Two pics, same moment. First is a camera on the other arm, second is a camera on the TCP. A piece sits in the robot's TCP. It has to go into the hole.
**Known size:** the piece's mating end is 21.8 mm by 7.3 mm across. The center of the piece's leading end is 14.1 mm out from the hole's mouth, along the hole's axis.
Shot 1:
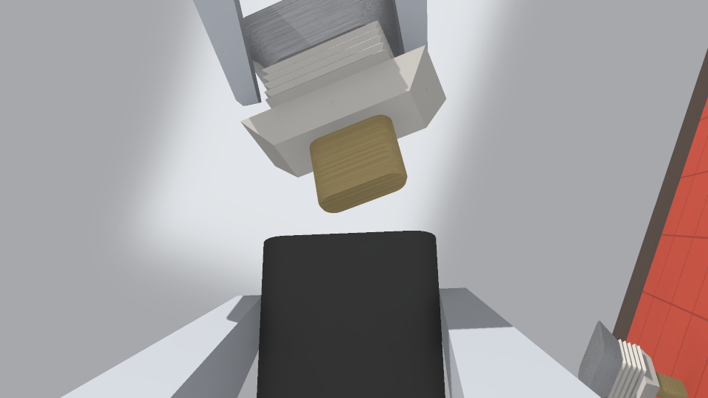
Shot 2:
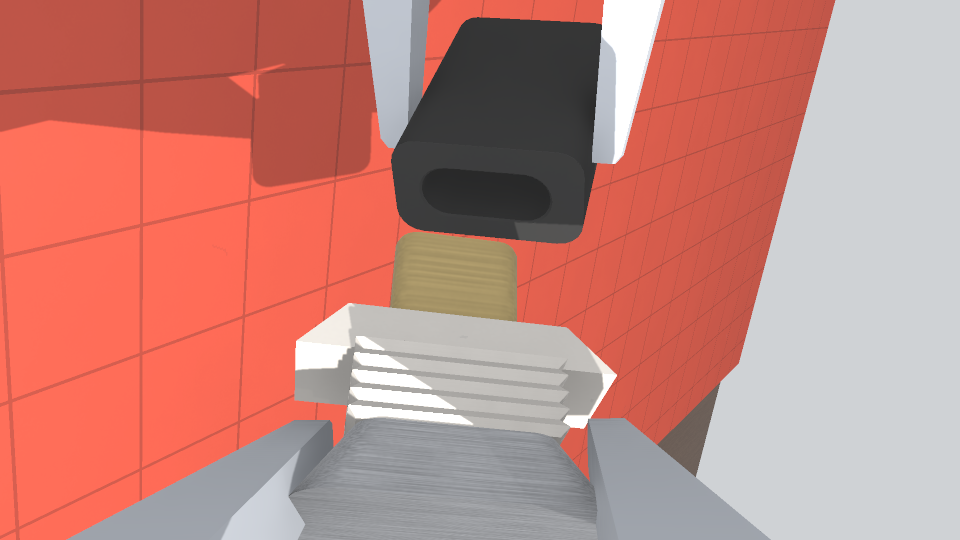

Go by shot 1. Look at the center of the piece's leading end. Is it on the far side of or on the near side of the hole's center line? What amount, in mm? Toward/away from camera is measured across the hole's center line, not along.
far side, 1.7 mm
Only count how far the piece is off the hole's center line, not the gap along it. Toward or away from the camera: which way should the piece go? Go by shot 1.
Toward the camera
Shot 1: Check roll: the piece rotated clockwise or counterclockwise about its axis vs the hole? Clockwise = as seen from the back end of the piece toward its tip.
clockwise
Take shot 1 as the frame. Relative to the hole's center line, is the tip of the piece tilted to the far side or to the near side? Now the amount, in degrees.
near side, 16°
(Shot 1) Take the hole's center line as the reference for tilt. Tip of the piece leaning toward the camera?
Yes
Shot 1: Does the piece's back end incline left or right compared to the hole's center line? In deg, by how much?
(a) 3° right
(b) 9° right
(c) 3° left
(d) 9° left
d
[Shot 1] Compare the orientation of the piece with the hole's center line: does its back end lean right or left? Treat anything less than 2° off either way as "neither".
left
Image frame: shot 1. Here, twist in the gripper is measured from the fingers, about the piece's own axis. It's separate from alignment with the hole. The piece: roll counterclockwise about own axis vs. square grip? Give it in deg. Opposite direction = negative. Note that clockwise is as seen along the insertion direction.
-14
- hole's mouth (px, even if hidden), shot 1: x=353, y=249
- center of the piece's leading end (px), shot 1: x=363, y=193
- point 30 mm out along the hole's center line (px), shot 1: x=352, y=128
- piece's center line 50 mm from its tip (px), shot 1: x=333, y=55
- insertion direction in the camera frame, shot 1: [0.01, 0.92, -0.38]
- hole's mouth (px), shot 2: x=484, y=196
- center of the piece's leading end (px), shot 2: x=456, y=248
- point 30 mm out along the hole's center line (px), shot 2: x=445, y=300
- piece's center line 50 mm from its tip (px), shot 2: x=444, y=521
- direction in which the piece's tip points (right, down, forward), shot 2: [0.02, -0.82, 0.58]
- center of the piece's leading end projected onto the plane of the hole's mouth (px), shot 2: x=474, y=203
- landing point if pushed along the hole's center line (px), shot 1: x=364, y=251
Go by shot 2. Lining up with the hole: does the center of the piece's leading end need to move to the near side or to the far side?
near side
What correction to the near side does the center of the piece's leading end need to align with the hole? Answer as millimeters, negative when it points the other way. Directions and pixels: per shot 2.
+2.5
